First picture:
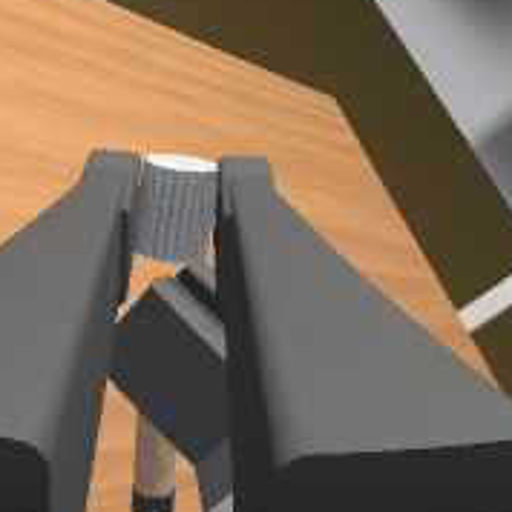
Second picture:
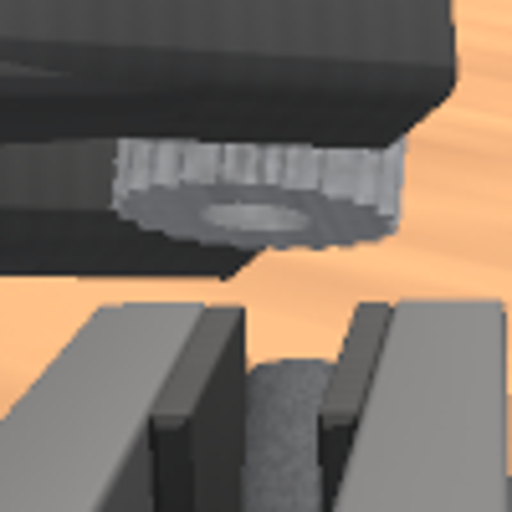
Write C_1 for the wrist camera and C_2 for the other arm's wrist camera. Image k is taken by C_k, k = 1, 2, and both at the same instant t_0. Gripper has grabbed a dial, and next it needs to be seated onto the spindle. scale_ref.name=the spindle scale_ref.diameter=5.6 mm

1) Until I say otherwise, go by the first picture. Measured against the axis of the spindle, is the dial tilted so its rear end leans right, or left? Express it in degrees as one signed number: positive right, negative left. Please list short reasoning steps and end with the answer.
Leading end at (169, 251)
10 mm back along its center line: (176, 203)
If it were straight, that would be at (172, 203)
The difference has a component of 4.6 px right
At about 5.26 px/mm, that's 4.6 / 5.26 = 0.9 mm
Its rear end leans asin(0.9 / 10) = 5° that way, so its leading end points left
Answer: 5
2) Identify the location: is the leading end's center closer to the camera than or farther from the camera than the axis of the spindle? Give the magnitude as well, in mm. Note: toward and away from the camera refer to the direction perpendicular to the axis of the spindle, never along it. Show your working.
The first picture: leading end at (169, 251), spindle at (164, 280)
The second picture: leading end at (256, 217), spindle at (305, 372)
Let g be the gap along the axis, d the offset away from the first picture's camera, and s the offset to the right in the first picture
s ≈ 0.6 mm
In the first picture it looks 6.0 mm out along the axis: 0.94 g + 0.35 d = 6.0
In the second picture it looks -2.8 mm across the axis (right is positive): 0.94 d + 0.33 s = -2.8
Solving: g = 7.6 mm, d = -3.2 mm
Answer: closer, 3.2 mm
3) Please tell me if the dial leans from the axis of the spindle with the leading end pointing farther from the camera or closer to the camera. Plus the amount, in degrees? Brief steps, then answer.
If it were straight, the dial would be seen about 72° from end-on
It's seen about 72° from end-on
Its rear end leans 72 - 72 = 0°
Answer: 0°
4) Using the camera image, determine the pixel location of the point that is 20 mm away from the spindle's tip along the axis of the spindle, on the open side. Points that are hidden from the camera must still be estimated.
(169, 187)
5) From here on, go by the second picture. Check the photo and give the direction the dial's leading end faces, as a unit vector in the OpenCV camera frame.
[-0.04, 0.95, -0.32]
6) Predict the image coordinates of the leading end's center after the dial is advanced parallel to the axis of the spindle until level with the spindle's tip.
(248, 362)
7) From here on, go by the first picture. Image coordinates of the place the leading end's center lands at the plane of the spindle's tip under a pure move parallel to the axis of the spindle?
(167, 286)
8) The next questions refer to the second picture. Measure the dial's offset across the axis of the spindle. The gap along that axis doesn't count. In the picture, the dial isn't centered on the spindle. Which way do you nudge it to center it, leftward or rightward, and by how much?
Rightward, 2.8 mm
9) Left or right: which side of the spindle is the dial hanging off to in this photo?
left
